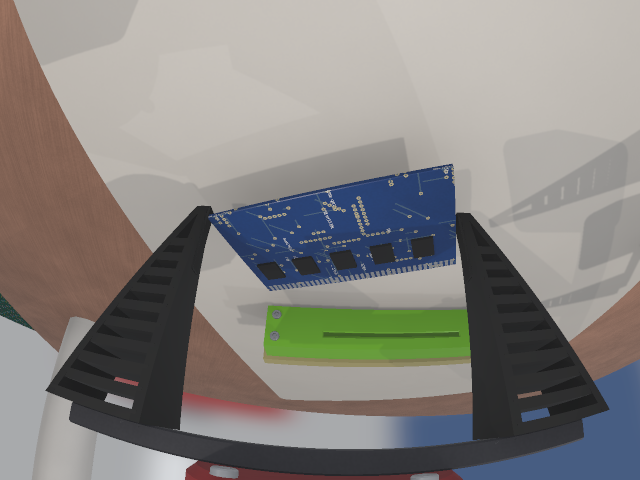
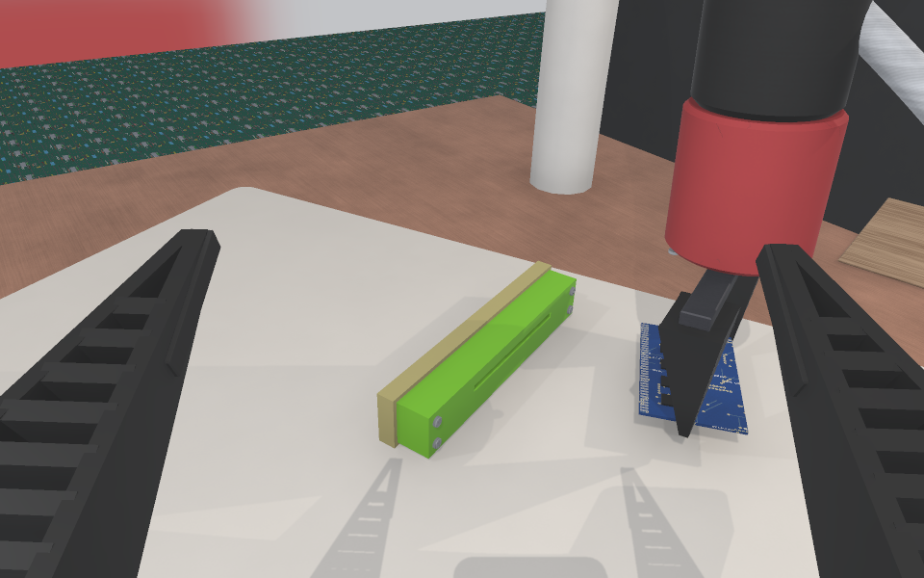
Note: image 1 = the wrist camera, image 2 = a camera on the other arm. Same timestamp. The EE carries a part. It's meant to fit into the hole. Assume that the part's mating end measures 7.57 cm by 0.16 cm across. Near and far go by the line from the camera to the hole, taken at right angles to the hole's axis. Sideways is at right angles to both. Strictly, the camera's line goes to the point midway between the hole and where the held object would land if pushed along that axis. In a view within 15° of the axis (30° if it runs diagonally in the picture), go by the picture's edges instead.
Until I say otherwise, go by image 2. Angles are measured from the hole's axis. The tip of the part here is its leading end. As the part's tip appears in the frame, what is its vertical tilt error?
Tip tilted down

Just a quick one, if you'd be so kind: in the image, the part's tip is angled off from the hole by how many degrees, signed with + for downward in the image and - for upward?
+11.7°

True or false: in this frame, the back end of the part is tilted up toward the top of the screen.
True

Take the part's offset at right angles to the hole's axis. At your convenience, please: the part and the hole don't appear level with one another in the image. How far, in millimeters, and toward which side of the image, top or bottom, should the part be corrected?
Toward the bottom, 15.7 mm

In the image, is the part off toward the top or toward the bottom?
Top

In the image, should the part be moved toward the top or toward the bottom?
Bottom

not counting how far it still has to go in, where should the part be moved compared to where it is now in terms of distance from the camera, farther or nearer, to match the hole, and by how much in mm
nearer, 22.1 mm

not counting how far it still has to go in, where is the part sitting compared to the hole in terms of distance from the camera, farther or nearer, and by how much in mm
farther, 22.1 mm

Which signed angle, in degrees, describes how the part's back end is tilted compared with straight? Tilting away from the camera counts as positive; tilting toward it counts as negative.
+16.7°

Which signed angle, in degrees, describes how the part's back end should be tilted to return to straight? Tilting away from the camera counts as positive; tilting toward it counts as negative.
-16.7°

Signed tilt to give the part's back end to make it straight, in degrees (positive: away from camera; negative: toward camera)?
-16.7°
